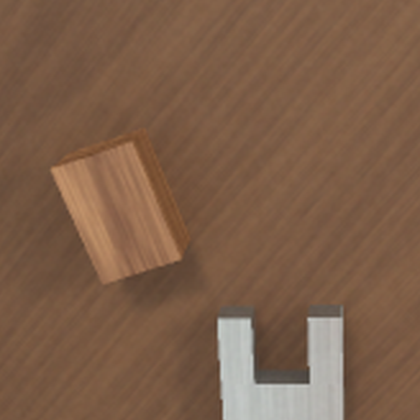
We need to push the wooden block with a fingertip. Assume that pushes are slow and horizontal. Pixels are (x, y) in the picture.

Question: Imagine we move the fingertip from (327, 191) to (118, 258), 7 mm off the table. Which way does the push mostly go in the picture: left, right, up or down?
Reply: left

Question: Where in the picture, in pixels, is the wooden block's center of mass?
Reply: (123, 205)

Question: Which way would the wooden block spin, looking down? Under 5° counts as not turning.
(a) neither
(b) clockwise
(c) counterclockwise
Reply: b
